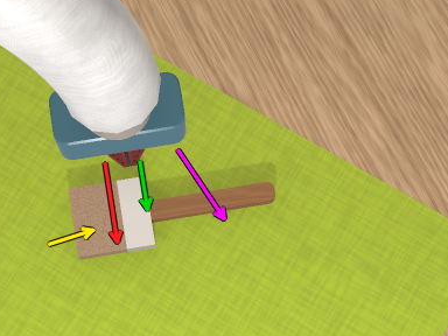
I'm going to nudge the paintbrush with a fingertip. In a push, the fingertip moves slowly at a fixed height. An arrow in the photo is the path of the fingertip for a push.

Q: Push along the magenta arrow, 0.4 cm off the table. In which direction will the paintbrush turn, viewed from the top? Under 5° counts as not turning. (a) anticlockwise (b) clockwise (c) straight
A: b
